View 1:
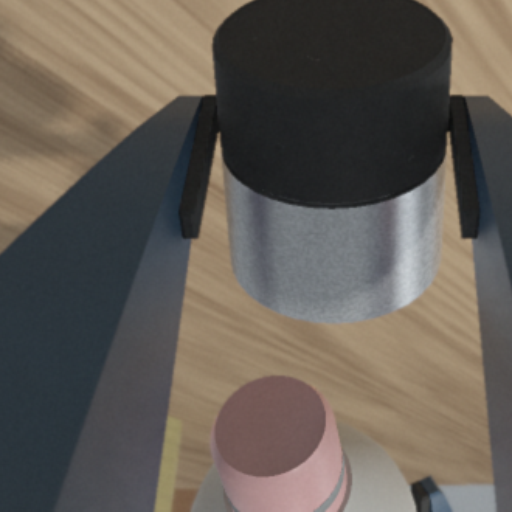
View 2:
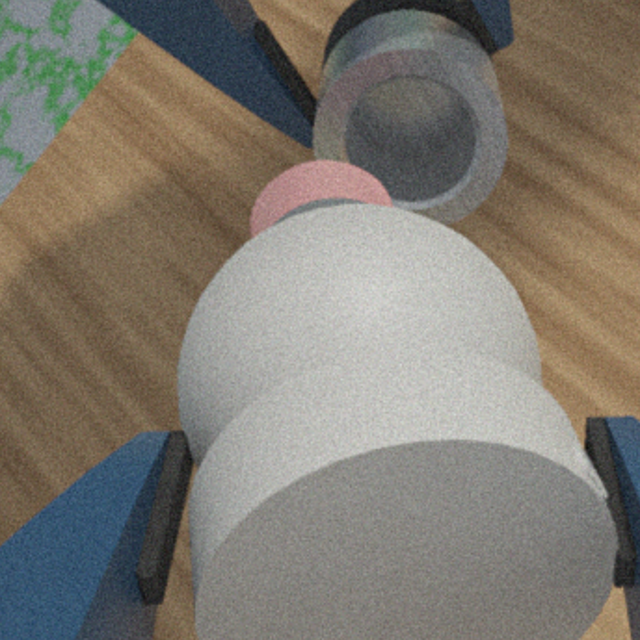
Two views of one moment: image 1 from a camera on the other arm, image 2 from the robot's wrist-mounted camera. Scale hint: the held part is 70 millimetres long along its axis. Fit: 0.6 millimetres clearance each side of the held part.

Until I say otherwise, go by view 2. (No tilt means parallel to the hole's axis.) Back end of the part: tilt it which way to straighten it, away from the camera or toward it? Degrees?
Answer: Toward the camera, 5°
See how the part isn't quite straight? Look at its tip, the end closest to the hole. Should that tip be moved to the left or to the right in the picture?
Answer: Right
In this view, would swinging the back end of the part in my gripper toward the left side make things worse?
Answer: No
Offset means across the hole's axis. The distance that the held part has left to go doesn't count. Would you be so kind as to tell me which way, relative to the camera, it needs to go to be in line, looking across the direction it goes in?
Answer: Away from the camera
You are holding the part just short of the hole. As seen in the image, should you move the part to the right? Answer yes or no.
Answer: Yes
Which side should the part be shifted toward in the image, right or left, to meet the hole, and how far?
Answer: Right, 12.9 mm
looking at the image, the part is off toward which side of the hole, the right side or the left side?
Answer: the left side
